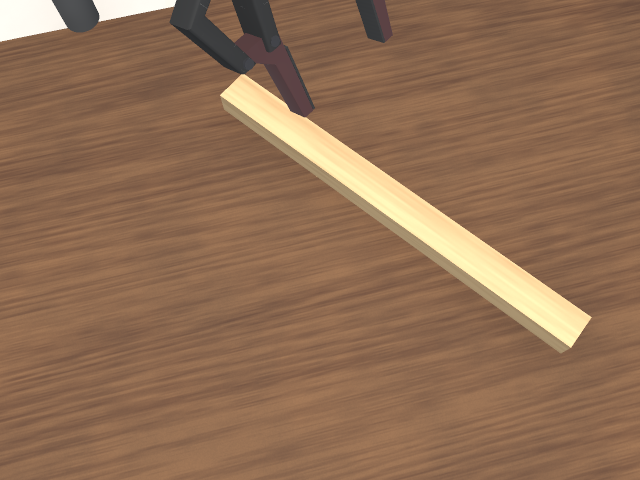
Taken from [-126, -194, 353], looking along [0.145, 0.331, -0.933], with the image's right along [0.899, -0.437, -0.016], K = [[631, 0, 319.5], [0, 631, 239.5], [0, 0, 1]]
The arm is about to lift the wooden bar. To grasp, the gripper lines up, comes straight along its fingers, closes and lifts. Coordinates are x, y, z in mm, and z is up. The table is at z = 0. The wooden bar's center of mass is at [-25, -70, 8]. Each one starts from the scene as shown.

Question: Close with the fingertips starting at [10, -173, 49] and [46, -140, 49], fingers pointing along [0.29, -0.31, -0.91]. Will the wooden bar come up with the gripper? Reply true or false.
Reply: false

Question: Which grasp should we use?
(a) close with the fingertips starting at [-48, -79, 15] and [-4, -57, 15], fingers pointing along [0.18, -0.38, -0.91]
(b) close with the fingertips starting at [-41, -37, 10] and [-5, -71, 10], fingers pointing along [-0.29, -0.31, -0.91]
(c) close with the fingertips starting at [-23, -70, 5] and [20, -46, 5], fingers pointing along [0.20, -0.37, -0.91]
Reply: (a)

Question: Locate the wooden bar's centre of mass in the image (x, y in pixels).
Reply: [390, 203]

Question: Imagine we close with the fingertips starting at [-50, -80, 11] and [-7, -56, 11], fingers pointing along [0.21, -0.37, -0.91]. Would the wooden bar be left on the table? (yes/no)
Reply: no

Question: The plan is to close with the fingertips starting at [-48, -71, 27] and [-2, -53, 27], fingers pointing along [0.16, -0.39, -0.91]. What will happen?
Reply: The fingers miss it, and close on air.
